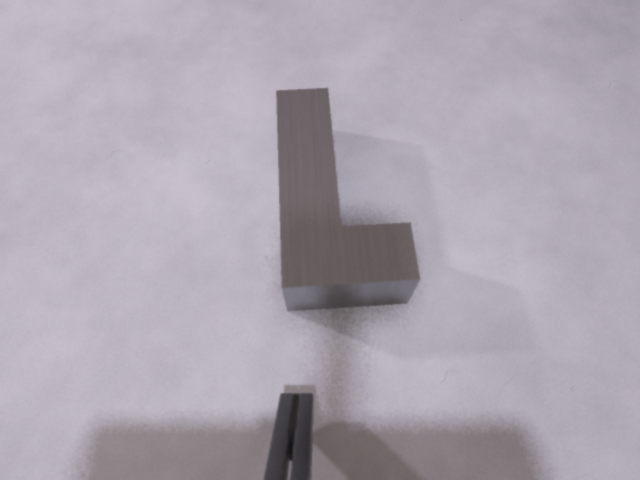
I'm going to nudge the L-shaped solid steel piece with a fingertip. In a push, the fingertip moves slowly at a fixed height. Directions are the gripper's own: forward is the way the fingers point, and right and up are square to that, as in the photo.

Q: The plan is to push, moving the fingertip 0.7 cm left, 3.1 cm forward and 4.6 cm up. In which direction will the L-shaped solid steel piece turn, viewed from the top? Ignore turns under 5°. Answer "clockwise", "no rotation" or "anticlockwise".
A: clockwise
